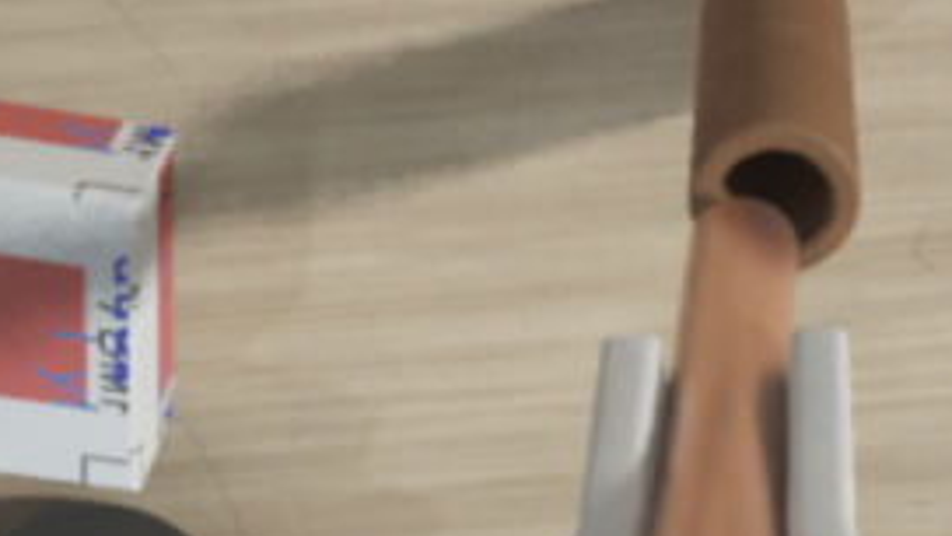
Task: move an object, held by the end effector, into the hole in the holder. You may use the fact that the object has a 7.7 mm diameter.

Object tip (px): (742, 249)
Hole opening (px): (774, 203)
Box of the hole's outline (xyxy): [716, 152, 831, 253]
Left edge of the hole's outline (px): (716, 202)
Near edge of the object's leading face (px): (743, 197)
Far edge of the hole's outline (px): (773, 253)
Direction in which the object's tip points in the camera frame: [0.01, -0.49, 0.87]
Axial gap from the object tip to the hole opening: 2.7 mm
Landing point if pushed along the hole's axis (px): (743, 229)
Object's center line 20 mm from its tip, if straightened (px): (737, 416)

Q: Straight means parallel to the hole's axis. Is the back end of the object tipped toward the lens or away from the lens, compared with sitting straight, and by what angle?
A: Toward the lens, 7°

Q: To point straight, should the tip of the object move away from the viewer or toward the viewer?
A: toward

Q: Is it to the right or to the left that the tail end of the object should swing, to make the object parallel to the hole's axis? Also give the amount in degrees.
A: Right, 1 degree
